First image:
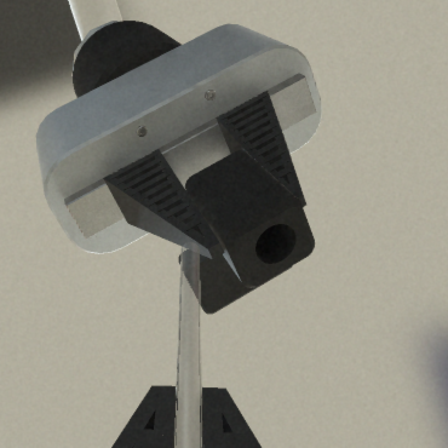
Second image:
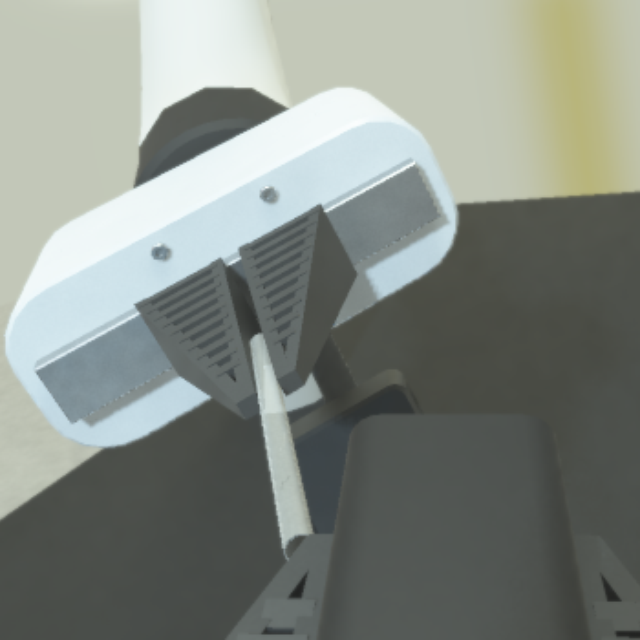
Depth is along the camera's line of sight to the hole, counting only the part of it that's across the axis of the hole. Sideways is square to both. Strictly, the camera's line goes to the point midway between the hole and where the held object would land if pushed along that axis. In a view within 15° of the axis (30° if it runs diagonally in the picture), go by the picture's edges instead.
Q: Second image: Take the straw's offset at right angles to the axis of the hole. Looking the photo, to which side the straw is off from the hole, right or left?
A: Left

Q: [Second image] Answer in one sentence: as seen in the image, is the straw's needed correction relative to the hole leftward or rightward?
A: Its needed correction is rightward.

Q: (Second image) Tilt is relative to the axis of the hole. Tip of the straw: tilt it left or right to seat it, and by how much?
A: Left by 17°

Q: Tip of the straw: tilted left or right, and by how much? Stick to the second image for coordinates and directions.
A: Right by 17°

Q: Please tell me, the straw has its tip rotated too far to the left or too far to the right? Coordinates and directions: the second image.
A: Too far to the right.

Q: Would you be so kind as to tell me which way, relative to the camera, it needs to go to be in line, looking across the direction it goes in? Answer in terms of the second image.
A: Toward the camera

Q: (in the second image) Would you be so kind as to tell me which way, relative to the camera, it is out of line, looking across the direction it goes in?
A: Away from the camera

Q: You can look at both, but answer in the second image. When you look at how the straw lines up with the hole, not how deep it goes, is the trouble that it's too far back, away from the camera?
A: Yes

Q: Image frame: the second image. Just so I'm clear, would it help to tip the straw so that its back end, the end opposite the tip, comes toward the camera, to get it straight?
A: Yes
